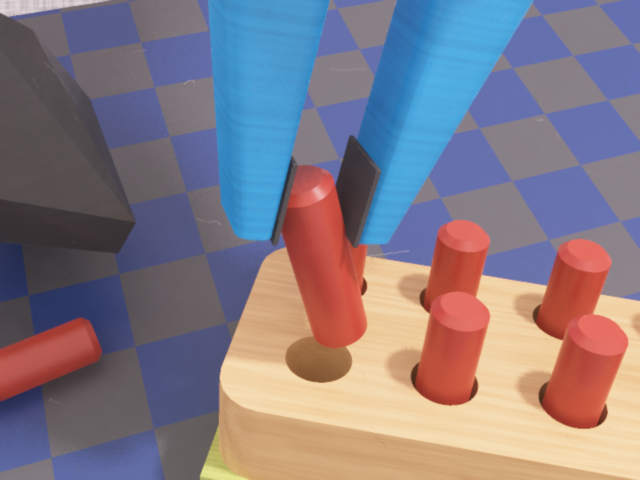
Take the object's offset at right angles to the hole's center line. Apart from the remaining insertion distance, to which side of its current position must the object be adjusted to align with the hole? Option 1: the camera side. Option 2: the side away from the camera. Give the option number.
1
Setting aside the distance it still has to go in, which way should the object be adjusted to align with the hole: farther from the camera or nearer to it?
Nearer
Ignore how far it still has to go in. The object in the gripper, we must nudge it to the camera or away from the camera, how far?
To the camera, 2.4 mm.
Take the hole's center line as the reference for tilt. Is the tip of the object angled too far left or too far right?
Too far right
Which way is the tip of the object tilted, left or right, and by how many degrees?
Right, 16 degrees
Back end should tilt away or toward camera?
away
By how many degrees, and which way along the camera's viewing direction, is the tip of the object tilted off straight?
8° away from the camera
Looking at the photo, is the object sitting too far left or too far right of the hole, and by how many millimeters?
Too far right, 4.9 mm
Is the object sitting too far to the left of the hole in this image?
No
